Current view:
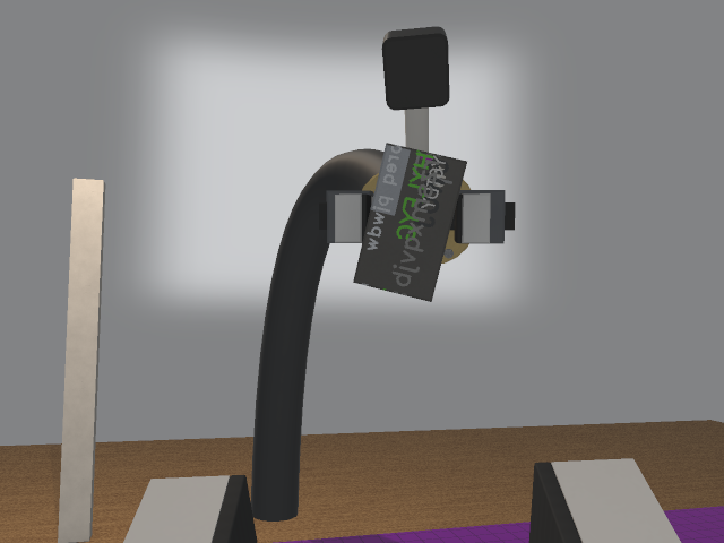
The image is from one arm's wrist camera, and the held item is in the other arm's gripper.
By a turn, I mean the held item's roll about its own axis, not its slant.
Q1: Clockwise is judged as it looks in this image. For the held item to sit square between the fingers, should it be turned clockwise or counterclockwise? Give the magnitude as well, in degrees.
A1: 13 degrees counterclockwise
